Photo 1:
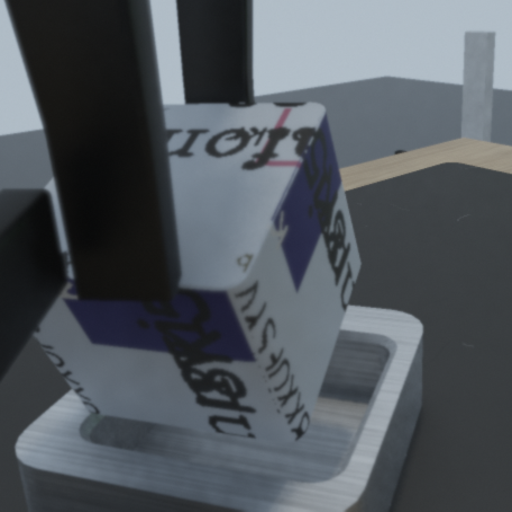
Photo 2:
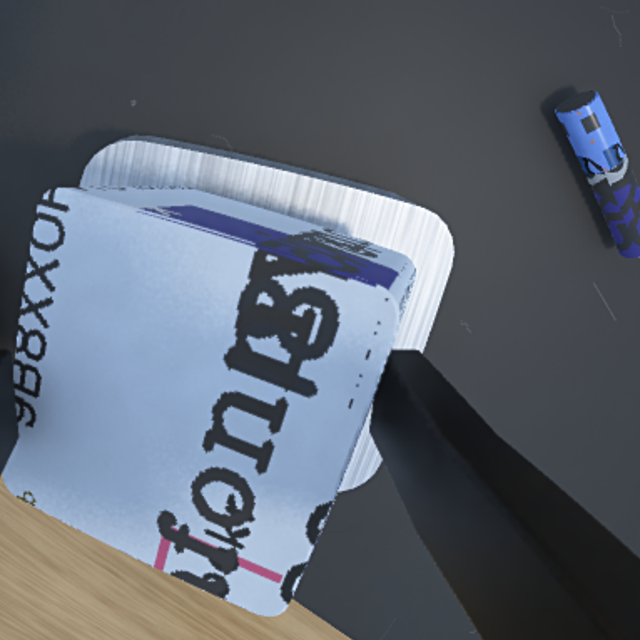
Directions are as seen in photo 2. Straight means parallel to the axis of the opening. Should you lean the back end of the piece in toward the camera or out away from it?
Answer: away
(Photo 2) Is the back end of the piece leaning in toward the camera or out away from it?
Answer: toward
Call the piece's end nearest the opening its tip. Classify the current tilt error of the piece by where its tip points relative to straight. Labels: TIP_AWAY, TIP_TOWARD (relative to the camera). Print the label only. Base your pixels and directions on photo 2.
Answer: TIP_AWAY
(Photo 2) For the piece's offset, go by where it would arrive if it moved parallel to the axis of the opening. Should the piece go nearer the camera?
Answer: No
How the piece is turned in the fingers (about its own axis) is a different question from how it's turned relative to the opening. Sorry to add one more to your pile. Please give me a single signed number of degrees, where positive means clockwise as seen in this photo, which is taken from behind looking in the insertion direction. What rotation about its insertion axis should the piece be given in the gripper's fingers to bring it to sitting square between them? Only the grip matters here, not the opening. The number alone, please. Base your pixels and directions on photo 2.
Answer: -14.4
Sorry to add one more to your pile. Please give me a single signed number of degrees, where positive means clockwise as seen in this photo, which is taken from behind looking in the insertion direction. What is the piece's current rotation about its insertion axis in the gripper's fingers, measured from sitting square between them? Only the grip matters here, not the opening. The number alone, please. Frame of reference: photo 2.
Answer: 14.4
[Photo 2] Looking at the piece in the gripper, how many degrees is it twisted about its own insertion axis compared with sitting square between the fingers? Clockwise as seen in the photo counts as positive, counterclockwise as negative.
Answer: 14.4°
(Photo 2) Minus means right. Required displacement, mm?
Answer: 5.4 mm
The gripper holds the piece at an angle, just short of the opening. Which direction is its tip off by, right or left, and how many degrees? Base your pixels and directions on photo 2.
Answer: Right, 20.3 degrees
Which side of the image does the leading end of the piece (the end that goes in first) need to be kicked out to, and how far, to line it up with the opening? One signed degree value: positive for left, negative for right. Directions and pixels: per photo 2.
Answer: 20.3°
